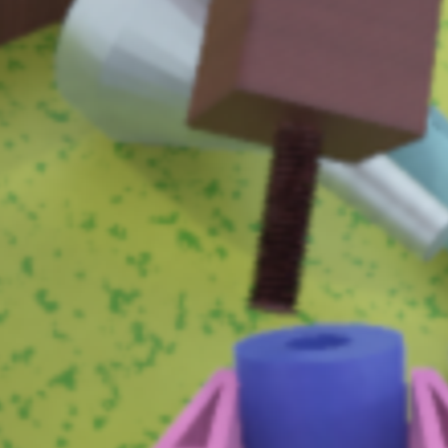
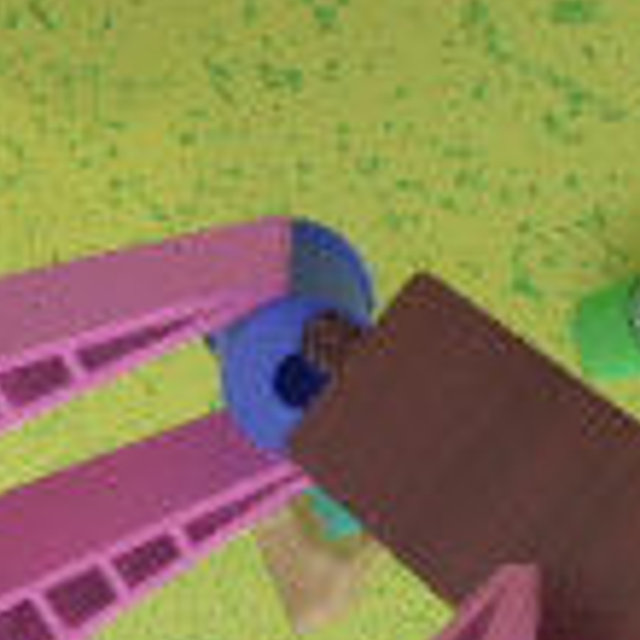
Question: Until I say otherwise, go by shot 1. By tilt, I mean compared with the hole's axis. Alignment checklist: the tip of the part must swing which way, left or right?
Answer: right
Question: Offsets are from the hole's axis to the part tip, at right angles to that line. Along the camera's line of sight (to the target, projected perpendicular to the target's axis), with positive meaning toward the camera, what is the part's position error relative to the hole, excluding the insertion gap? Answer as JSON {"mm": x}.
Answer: {"mm": -4}
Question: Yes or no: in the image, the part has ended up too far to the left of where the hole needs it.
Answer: Yes
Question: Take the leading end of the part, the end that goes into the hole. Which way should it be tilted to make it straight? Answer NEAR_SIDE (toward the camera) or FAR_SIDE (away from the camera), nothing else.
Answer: FAR_SIDE
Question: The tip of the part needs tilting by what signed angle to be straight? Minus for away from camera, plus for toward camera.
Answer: -17°
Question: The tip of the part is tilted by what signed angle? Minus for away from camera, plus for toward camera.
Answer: +17°
